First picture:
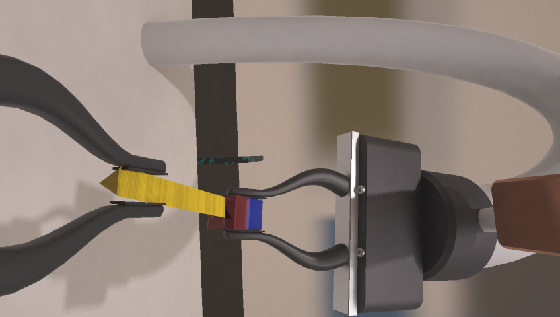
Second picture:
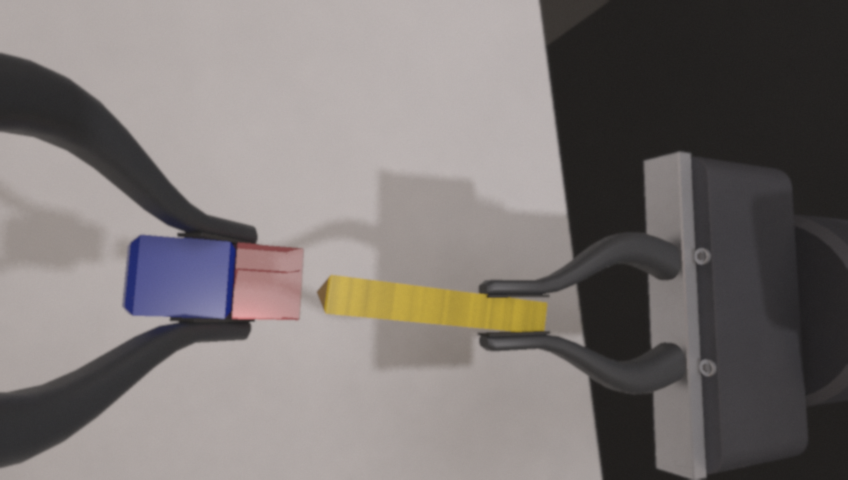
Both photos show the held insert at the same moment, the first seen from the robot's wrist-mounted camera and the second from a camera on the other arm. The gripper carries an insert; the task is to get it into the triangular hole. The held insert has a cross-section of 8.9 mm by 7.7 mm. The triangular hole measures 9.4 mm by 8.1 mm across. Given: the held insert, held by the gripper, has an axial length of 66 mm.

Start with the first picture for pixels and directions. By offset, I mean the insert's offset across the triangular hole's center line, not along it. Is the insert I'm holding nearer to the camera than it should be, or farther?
It's nearer than it should be.

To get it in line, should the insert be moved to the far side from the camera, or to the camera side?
To the far side from the camera, 2.2 mm.

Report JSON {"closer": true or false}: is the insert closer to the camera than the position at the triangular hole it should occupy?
{"closer": true}

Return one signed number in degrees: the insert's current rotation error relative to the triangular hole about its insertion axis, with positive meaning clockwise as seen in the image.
26

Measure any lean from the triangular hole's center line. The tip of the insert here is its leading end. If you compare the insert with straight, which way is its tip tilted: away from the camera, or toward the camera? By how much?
Toward the camera, 2 degrees

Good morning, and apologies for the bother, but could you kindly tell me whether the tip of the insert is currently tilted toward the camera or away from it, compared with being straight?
Toward

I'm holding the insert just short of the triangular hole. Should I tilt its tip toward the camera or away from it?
Away from the camera.

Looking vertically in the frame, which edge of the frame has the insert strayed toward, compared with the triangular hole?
The top edge

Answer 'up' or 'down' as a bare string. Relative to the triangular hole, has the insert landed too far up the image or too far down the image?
up

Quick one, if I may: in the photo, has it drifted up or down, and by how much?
Up, 1.8 mm

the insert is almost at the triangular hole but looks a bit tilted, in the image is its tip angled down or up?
its tip is angled down.

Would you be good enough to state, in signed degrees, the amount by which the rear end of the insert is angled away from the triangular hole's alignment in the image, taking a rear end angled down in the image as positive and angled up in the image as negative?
-3°

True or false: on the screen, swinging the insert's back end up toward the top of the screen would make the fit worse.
True
